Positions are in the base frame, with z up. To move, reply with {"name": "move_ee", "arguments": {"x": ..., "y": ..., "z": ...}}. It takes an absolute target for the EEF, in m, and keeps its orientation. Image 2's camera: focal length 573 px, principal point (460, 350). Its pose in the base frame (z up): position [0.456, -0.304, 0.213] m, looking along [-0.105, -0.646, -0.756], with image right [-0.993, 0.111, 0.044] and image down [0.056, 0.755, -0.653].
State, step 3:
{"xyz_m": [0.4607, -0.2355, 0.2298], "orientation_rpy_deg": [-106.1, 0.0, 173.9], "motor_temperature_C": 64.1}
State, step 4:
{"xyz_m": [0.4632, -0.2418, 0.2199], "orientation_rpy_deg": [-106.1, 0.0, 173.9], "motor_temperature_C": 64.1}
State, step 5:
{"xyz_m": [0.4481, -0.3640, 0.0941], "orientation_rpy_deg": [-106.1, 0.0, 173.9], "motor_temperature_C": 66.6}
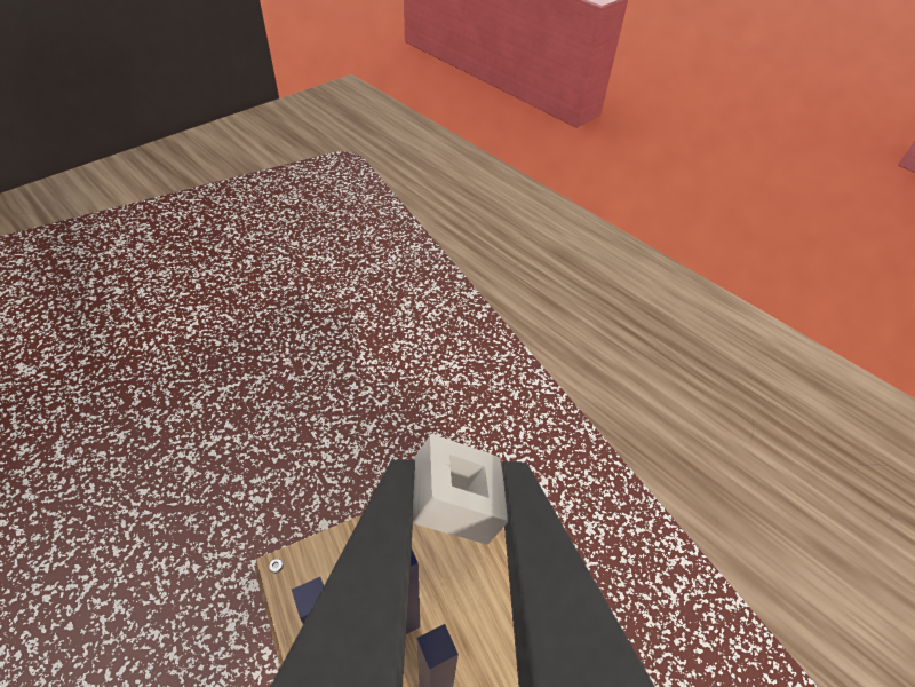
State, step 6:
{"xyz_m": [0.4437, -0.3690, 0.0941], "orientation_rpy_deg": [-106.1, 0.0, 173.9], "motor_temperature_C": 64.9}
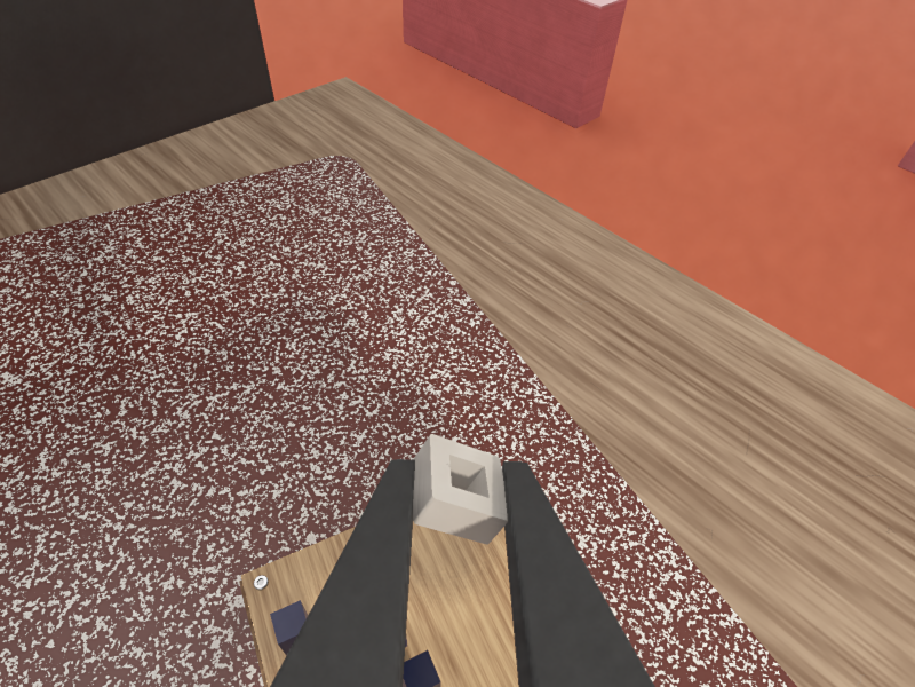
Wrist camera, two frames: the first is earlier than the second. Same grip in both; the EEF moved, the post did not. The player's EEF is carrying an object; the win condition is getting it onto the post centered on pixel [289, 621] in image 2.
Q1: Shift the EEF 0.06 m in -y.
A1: {"name": "move_ee", "arguments": {"x": 0.4437, "y": -0.4290, "z": 0.0941}}
